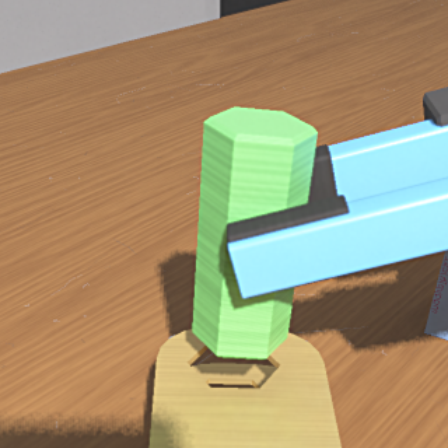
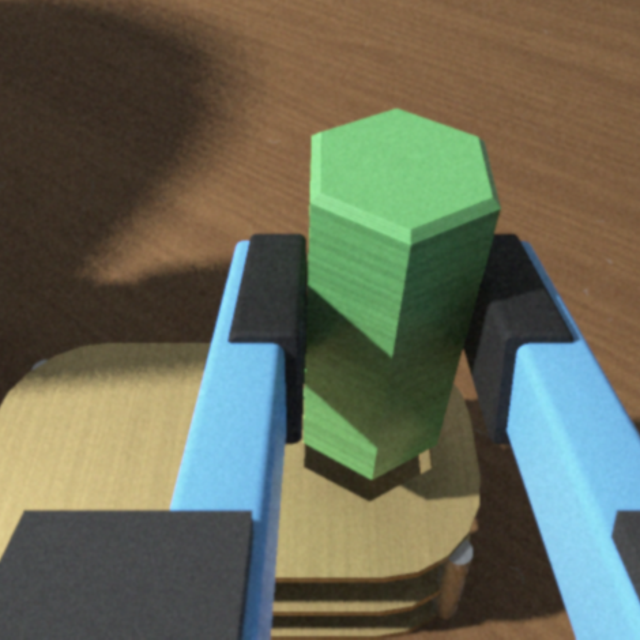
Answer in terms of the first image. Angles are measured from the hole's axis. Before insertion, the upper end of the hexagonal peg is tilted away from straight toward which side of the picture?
Right

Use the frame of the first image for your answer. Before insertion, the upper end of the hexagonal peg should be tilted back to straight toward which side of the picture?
Left

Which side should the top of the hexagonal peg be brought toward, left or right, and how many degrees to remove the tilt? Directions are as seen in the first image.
Left, 1.9°

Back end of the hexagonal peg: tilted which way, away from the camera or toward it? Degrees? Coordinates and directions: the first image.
Away from the camera, 2.3°

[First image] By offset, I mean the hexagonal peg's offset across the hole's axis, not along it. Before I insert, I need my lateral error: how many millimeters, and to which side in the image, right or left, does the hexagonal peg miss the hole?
1.2 mm, right

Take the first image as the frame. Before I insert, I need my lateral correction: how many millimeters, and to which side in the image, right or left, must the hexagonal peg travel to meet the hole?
1.2 mm, left

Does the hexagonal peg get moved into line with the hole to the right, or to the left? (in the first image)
left
